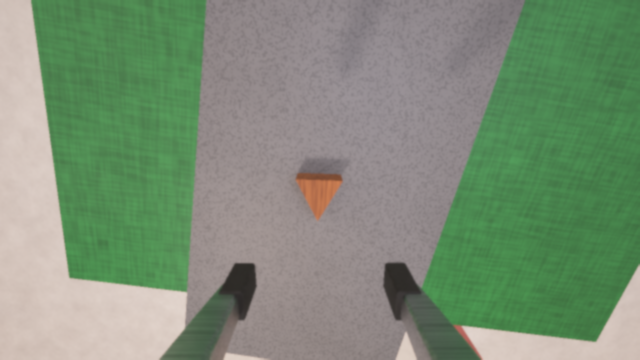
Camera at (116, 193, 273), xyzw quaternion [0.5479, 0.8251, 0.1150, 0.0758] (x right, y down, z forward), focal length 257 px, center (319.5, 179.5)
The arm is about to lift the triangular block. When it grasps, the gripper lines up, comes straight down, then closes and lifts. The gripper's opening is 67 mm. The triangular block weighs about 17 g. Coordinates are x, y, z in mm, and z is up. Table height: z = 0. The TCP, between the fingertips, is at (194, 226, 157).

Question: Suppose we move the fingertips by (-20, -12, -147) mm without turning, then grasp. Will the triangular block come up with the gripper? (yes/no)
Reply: no
